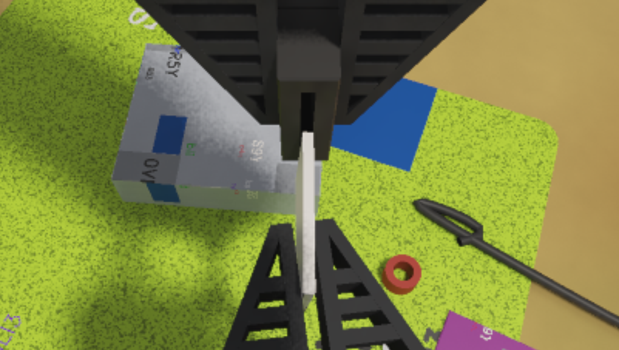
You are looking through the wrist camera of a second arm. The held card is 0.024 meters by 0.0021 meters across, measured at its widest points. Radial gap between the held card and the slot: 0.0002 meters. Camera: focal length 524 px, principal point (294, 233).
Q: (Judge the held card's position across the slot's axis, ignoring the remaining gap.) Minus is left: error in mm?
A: -0.7 mm
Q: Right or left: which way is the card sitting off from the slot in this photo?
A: left
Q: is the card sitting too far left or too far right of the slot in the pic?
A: too far left
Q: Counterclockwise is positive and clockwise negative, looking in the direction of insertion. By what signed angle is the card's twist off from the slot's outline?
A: -3.2°
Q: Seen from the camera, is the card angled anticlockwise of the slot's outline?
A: No
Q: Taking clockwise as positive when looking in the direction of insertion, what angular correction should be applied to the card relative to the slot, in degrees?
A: -3.2°
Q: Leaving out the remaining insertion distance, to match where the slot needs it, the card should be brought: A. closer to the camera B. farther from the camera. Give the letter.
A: A
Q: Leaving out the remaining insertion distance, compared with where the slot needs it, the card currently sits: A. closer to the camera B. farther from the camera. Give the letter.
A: B
